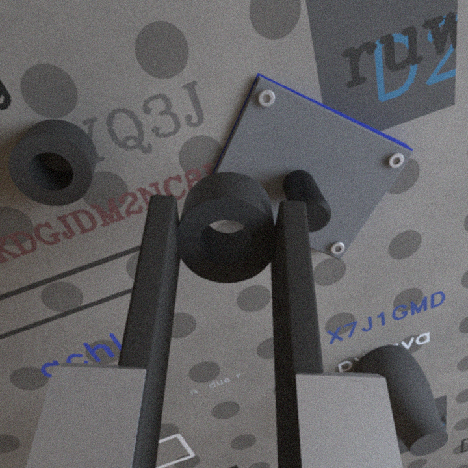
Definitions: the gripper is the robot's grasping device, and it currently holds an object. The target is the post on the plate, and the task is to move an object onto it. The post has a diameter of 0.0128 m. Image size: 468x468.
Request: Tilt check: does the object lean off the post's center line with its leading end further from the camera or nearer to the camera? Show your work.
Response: Leading end at (227, 212)
10 mm back along its center line: (226, 230)
If it were straight, that would be at (228, 228)
The difference has a component of 1.2 px further from the camera
At about 3.32 px/mm, that's 1.2 / 3.32 = 0.4 mm
Its tail end leans asin(0.4 / 10) = 2° that way, so its leading end points nearer to the camera
Final answer: Nearer
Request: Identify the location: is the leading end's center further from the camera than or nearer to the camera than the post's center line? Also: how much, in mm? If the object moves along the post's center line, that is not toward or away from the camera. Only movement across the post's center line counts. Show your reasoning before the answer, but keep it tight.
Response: Leading end at (227, 212), post at (313, 217)
Gap along the axis ≈ 14.8 mm
Pushed straight on, it lands at (227, 193)
Its miss has a component of 46.4 px nearer to the camera
Scale that way ≈ 2.74 px/mm
Offset = 46.4 / 2.74 = 16.9 mm
Final answer: Nearer, 16.9 mm
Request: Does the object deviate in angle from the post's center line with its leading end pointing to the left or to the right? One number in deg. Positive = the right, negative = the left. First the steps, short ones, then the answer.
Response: Leading end at (227, 212)
10 mm back along its center line: (226, 230)
If it were straight, that would be at (228, 228)
The difference has a component of 1.7 px to the left
At about 3.69 px/mm, that's 1.7 / 3.69 = 0.5 mm
Its tail end leans asin(0.5 / 10) = 3° that way, so its leading end points to the right
Final answer: 3
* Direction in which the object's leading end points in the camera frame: [0.01, -0.52, 0.85]
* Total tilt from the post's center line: 3 degrees
